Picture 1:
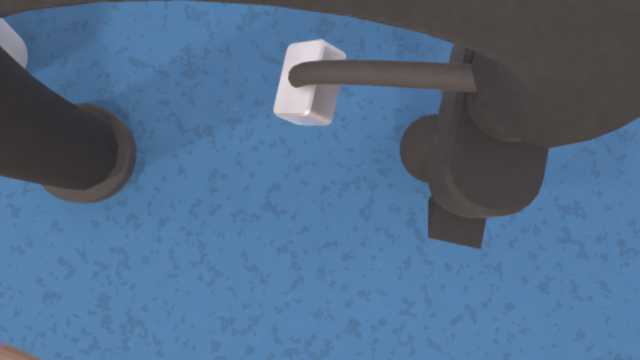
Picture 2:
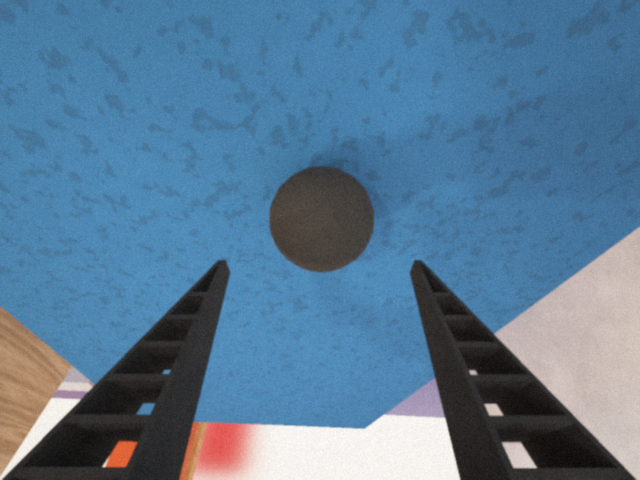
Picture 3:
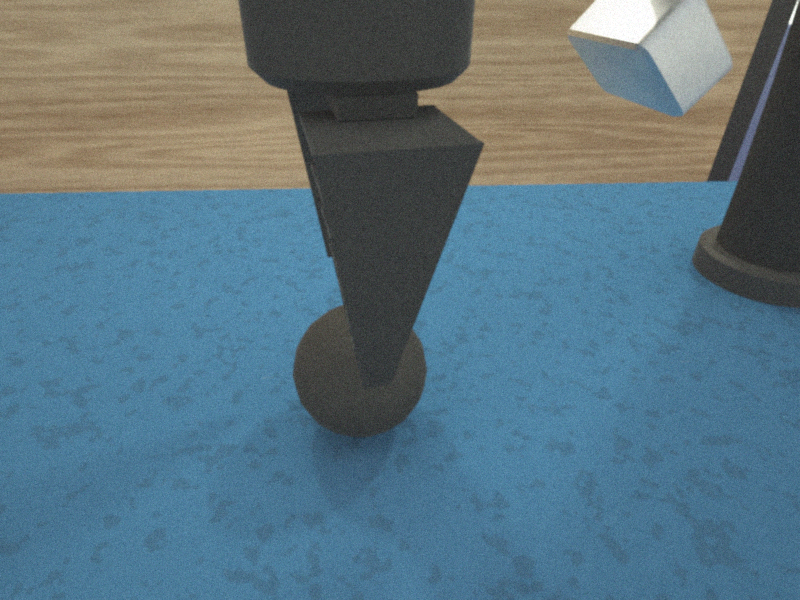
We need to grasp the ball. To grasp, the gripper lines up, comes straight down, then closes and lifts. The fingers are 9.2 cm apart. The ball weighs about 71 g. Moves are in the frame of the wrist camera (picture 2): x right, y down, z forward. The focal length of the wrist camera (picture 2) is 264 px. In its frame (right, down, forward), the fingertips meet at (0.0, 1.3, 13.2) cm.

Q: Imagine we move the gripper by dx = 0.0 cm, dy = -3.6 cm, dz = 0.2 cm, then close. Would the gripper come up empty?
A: Yes

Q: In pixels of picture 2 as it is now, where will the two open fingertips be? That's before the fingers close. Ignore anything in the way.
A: (230, 195) and (411, 196)
